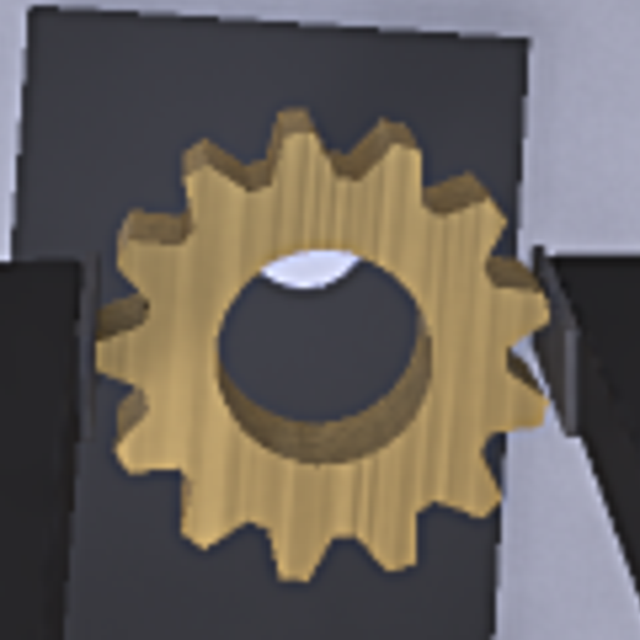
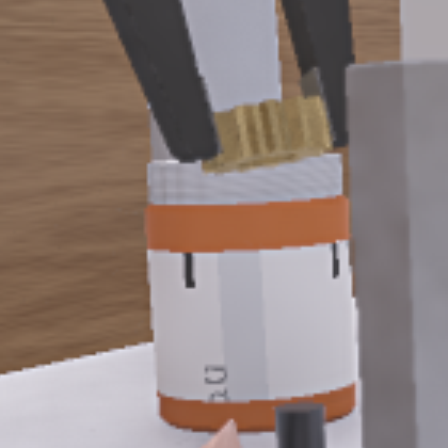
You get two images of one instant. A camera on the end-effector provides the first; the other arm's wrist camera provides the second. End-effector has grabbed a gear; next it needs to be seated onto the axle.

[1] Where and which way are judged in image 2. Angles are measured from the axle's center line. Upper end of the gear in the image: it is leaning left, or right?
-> left
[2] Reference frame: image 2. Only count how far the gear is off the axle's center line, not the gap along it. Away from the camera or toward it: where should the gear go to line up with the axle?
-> Toward it
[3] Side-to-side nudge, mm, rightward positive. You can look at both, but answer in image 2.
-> 4 mm
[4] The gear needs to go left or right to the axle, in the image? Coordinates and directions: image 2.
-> Right
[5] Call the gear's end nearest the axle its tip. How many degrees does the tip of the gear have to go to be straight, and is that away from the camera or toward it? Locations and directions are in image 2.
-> 8.2°, away from the camera
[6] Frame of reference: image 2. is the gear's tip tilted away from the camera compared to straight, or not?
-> no
